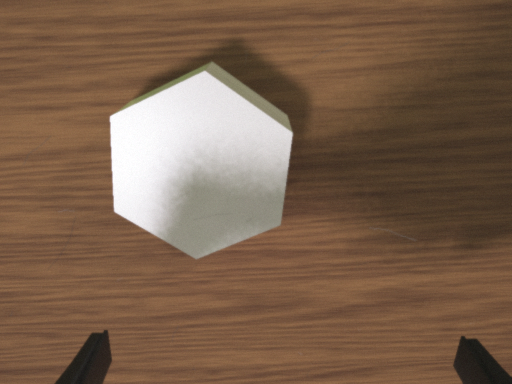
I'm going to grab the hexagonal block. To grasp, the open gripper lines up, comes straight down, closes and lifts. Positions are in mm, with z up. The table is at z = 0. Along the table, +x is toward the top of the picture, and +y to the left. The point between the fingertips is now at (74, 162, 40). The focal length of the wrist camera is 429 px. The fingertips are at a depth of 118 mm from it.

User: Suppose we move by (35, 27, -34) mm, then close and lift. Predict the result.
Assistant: It's held firmly, and lifts cleanly.
